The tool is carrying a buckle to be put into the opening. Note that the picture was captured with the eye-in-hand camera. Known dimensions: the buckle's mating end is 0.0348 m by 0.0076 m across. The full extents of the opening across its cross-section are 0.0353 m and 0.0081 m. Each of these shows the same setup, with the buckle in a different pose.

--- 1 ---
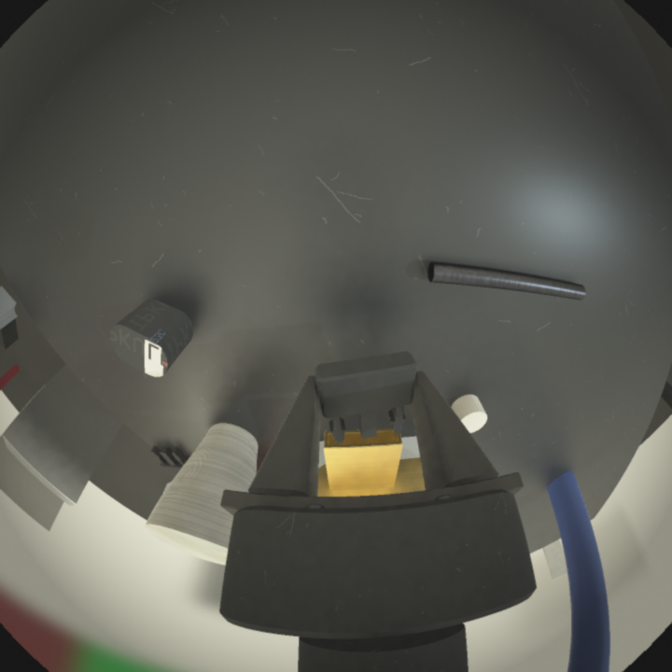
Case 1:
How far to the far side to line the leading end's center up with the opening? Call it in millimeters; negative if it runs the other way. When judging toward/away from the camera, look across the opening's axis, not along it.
1
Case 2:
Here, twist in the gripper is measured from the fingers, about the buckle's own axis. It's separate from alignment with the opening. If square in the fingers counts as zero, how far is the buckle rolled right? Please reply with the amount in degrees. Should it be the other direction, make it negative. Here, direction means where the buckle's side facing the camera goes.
7
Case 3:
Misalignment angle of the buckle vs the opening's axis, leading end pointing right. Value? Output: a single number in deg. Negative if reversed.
2
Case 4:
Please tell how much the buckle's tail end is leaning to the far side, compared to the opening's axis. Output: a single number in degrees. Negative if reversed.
-2
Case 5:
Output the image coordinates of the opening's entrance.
(362, 437)

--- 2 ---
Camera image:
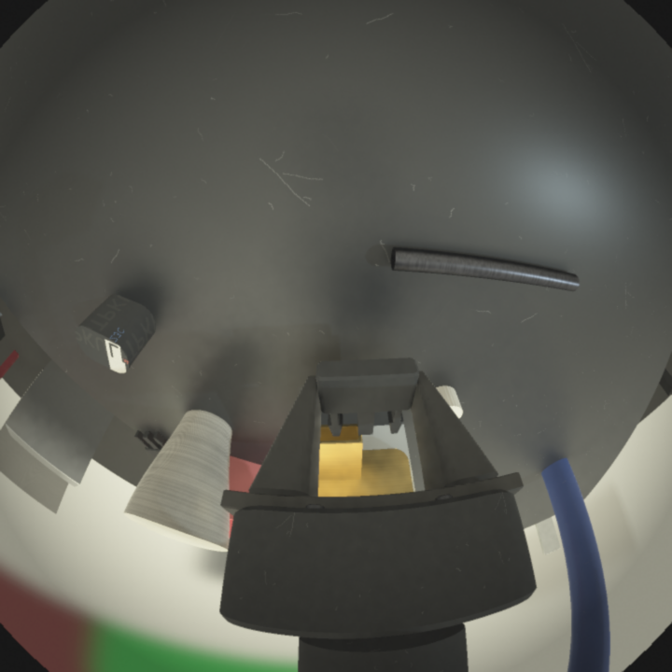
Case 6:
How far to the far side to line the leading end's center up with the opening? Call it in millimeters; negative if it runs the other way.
-1
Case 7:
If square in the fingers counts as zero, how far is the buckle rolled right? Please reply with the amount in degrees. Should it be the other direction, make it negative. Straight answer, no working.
0
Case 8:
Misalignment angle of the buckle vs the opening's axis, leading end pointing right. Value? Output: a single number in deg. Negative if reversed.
0
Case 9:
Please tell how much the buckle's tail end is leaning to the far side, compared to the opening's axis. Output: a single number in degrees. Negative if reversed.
0
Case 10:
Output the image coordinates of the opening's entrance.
(321, 433)

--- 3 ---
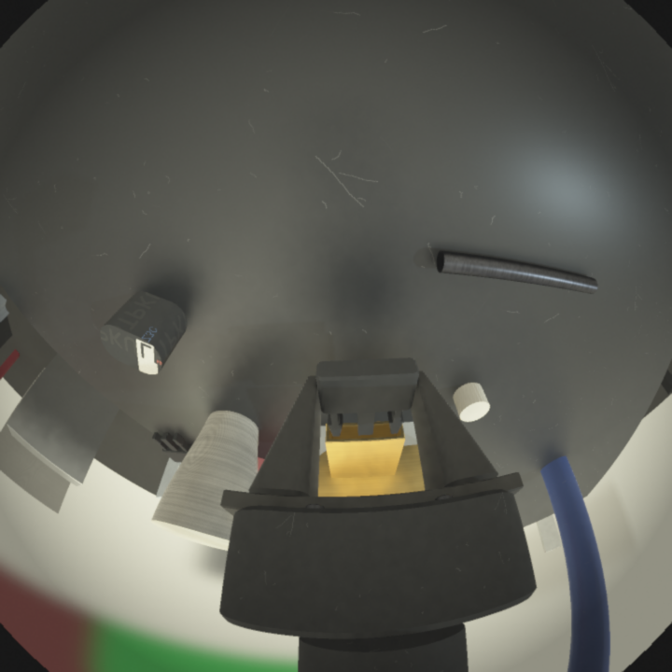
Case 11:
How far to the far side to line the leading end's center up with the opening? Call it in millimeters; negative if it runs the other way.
0
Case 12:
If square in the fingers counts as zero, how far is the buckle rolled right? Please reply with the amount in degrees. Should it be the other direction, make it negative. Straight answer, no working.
0
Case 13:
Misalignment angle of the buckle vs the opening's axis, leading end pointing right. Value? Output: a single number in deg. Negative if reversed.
0
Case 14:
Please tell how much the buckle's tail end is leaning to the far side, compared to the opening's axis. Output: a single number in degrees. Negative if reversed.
0
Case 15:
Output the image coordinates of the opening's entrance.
(364, 431)

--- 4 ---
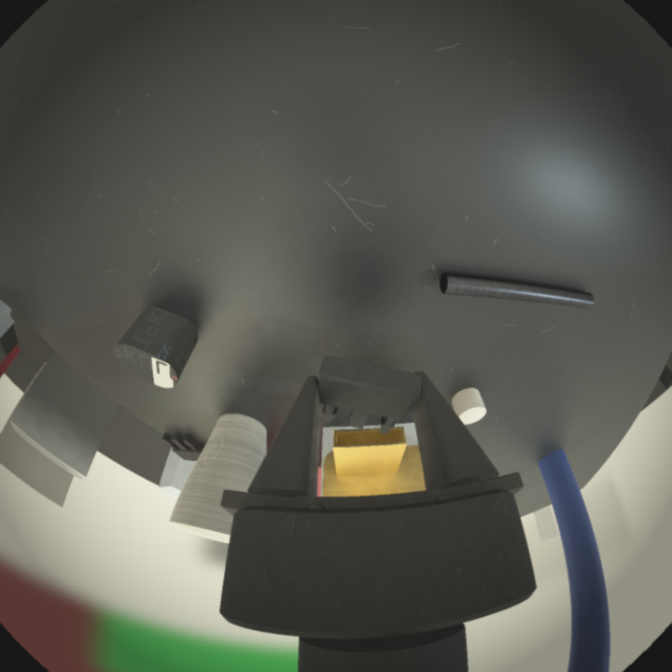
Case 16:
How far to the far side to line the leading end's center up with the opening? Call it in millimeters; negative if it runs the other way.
-1
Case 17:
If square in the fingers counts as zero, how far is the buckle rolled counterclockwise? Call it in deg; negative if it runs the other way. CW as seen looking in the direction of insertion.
-12
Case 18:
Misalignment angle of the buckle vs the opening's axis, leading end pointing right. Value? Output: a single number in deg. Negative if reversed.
-8
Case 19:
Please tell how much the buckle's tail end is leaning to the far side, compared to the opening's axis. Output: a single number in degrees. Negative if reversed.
-7
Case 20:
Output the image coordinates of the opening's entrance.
(369, 437)

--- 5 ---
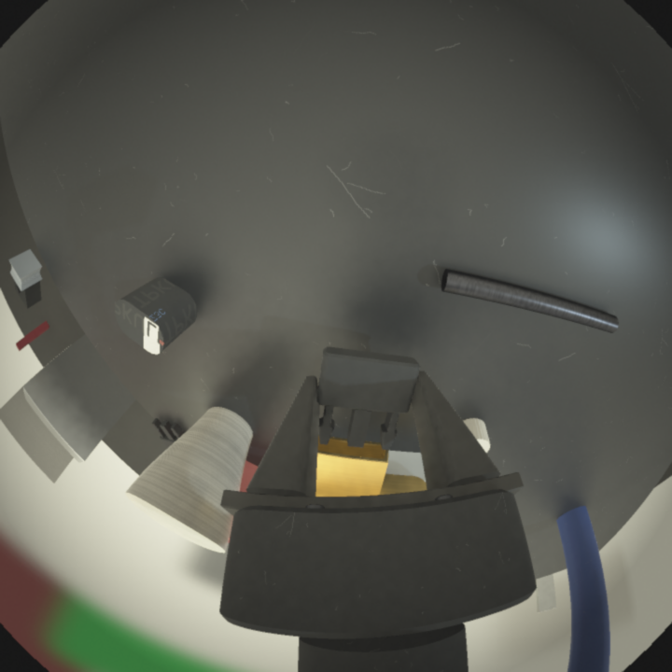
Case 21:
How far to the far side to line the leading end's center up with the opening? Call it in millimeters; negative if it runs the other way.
1
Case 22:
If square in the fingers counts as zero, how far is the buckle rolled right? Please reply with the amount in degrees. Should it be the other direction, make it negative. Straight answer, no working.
2
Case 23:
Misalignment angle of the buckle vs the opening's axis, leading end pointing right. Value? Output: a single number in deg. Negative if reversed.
-6
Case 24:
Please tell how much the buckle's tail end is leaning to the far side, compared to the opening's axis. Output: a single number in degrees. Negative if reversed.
18
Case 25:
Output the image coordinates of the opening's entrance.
(347, 447)

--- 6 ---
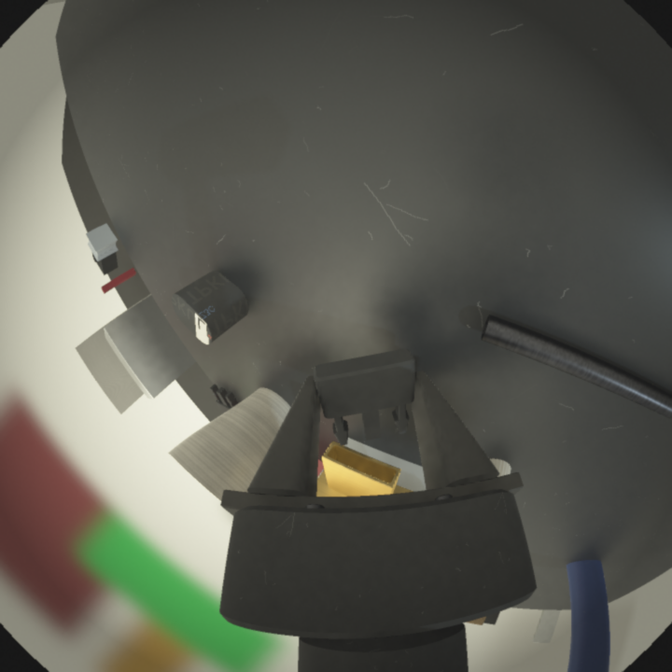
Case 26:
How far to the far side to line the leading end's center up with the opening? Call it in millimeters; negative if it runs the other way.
-10
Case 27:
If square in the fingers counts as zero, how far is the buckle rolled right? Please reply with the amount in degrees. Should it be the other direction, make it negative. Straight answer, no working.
6
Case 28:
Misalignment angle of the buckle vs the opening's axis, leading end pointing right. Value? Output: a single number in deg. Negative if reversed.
7
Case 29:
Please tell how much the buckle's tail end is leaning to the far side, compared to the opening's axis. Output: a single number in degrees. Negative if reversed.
8
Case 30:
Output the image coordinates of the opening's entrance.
(361, 463)

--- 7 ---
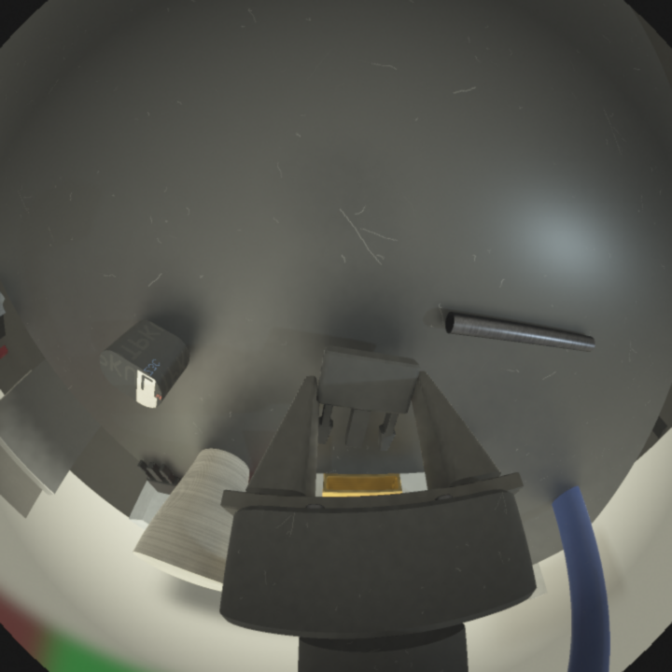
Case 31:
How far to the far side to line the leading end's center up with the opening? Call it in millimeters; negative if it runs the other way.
-7
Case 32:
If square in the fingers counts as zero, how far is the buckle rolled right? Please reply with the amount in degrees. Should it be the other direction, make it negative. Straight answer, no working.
3
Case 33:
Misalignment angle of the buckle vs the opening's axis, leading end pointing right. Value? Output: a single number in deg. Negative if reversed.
-5
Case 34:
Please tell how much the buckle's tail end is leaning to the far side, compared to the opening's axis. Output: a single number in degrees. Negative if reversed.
17
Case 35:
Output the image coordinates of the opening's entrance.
(362, 483)

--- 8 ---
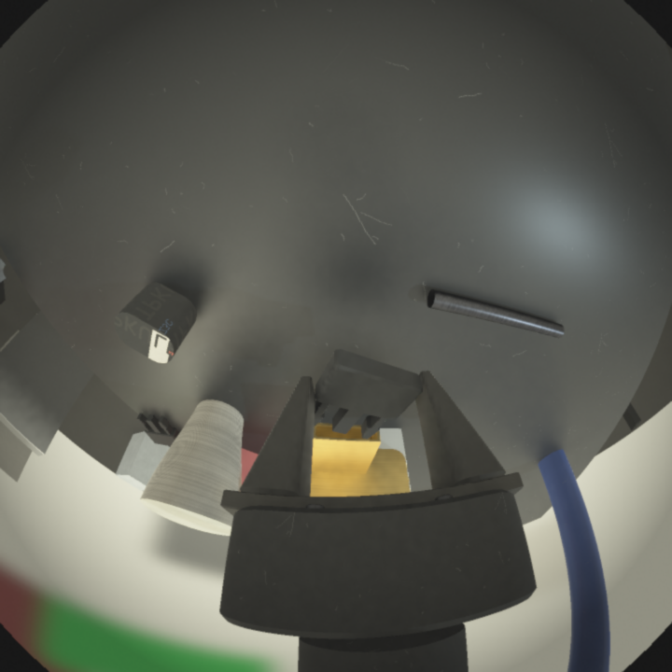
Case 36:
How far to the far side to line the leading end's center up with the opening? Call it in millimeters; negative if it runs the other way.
12
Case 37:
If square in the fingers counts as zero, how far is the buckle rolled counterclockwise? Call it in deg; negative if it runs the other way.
0
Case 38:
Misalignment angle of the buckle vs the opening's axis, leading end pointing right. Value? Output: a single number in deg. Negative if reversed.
-17
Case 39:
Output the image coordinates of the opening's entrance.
(346, 432)
